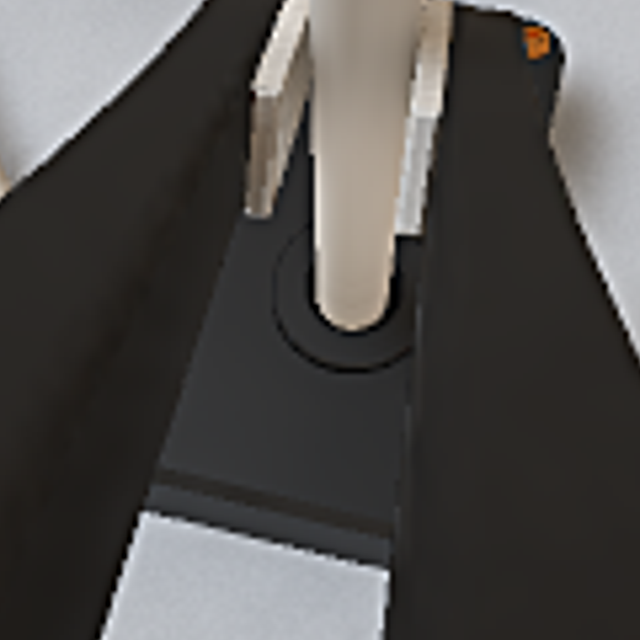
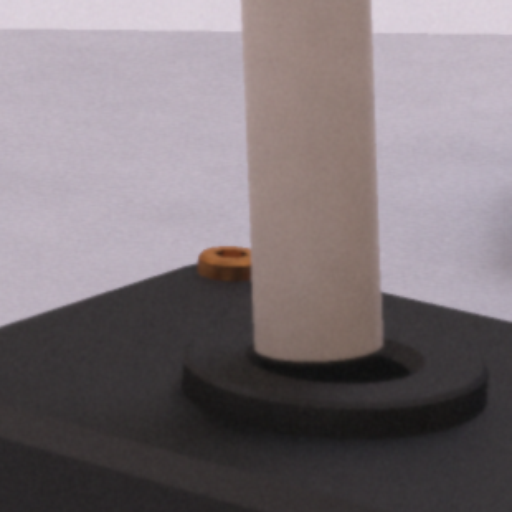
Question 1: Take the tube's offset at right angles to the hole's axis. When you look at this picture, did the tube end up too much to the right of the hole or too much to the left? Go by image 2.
left
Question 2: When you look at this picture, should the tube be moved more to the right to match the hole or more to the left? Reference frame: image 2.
right
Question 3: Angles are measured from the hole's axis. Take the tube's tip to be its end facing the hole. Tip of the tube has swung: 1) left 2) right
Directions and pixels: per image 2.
2
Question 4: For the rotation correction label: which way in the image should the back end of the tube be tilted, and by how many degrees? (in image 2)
Right, 5°
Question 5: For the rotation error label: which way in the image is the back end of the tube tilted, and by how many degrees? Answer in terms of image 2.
Left, 5°
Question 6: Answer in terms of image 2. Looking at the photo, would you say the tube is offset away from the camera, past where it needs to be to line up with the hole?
Yes
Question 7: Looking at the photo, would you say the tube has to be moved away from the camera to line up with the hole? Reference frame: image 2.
No
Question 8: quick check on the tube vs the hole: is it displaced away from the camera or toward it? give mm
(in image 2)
away from the camera, 0.8 mm
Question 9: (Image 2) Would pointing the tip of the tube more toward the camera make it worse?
Yes
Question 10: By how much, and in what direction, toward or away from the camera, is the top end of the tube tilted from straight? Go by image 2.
3° away from the camera
